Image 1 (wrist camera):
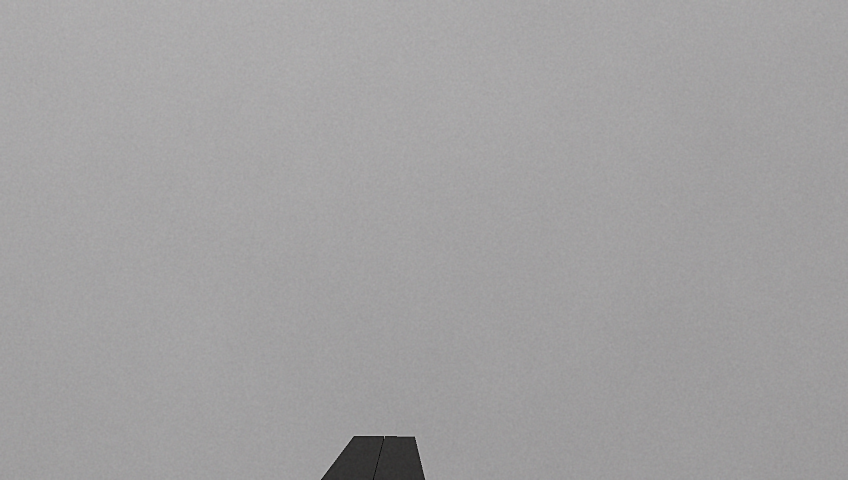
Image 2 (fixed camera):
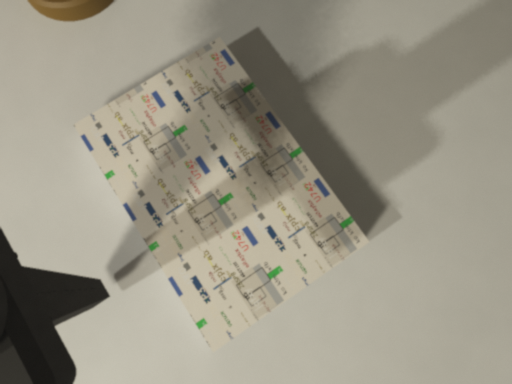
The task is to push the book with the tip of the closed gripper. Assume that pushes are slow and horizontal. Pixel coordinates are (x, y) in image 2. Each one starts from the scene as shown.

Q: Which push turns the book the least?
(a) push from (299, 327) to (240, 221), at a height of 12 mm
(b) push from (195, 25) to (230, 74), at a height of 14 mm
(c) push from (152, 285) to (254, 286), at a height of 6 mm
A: (a)
